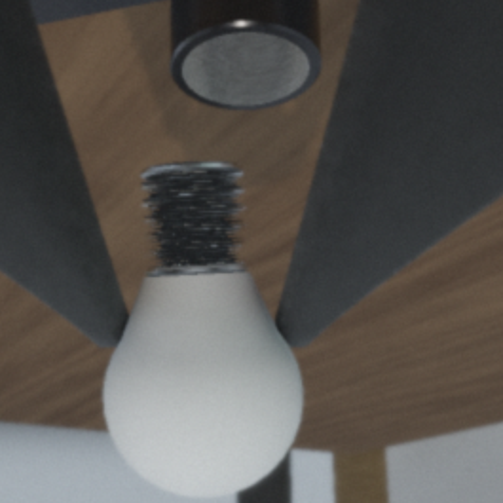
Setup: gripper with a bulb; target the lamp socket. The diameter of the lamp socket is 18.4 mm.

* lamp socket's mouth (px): (245, 71)
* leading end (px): (191, 167)
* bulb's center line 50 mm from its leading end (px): (207, 478)
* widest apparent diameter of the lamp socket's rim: 127 px
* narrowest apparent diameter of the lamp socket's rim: 72 px
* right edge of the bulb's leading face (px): (239, 165)
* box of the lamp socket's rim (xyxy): [182, 32, 309, 105]
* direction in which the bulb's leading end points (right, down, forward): [-0.05, -1.00, -0.06]
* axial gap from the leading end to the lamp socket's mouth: 0.79 cm
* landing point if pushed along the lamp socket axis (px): (191, 123)
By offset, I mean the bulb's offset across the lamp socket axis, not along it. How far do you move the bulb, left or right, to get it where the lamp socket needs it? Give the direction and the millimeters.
8.3 mm right
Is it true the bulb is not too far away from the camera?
No
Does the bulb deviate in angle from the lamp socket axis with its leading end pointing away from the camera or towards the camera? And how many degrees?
towards, 21°
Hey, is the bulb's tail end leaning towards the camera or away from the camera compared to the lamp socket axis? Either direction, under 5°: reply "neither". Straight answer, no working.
away
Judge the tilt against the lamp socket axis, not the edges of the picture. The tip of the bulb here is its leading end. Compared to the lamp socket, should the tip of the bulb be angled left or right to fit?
Right.
